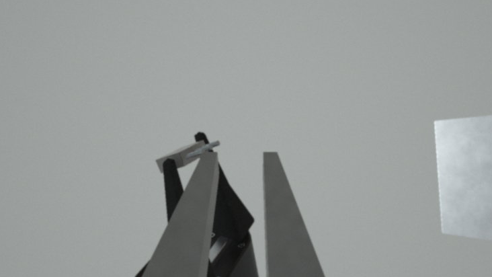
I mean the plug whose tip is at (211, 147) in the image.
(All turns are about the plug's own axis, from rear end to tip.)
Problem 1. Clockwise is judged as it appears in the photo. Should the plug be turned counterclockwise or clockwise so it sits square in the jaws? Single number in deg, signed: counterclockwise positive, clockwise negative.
12

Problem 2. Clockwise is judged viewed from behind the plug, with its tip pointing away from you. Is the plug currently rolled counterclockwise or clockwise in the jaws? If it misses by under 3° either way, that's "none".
counterclockwise

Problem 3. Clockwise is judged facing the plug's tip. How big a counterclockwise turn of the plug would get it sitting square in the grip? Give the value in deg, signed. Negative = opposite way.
12
